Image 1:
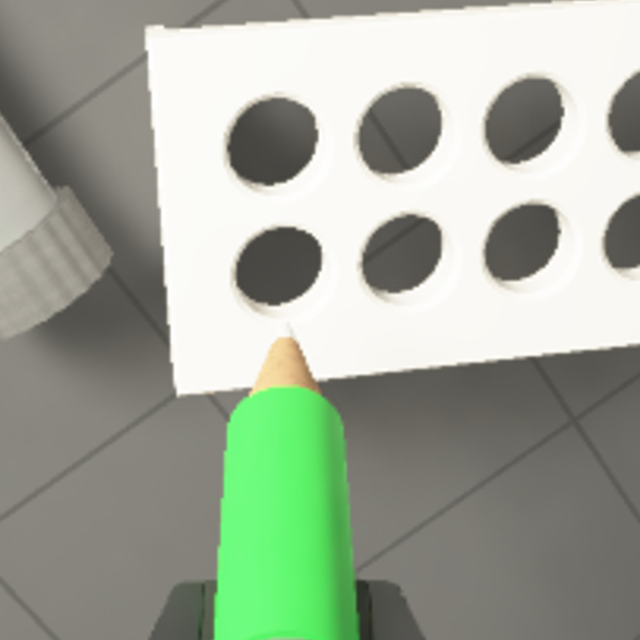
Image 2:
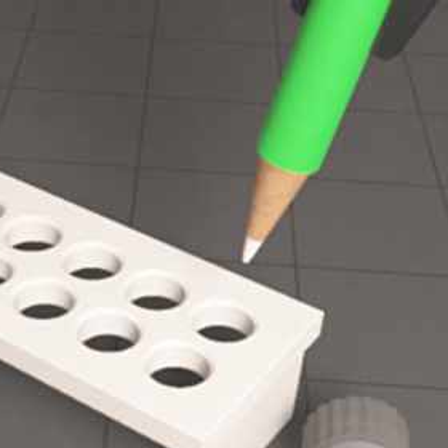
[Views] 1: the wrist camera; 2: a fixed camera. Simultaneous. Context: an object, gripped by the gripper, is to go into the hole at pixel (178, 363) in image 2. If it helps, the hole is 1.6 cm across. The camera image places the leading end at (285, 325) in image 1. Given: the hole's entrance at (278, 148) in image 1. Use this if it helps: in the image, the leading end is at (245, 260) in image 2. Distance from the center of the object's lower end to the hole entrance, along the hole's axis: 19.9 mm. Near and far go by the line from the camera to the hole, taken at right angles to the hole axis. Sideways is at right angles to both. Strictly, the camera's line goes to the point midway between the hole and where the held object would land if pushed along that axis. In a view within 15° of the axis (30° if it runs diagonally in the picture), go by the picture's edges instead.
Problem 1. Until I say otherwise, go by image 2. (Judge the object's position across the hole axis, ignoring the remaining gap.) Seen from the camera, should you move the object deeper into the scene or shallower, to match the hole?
Shallower

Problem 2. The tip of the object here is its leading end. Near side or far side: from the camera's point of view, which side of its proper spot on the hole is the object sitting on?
Far side

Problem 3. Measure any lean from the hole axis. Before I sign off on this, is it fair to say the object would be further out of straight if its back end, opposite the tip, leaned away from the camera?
Yes

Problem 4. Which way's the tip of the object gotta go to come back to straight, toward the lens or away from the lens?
Away

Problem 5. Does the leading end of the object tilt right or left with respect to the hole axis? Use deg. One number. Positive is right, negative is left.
-12
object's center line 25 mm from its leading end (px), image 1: (285, 413)
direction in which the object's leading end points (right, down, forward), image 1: [0.00, -0.47, 0.88]
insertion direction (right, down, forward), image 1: [-0.17, -0.34, 0.92]
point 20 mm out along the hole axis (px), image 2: (183, 299)
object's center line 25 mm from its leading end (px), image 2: (280, 174)
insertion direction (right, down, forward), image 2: [-0.03, 0.74, 0.67]
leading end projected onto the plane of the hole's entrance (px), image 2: (237, 323)
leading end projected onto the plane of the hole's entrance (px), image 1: (264, 283)

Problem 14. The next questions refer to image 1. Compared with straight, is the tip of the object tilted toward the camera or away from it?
The tip is tilted 2° toward the camera.

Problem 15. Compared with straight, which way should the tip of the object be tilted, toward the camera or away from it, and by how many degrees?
Away from the camera, 2°
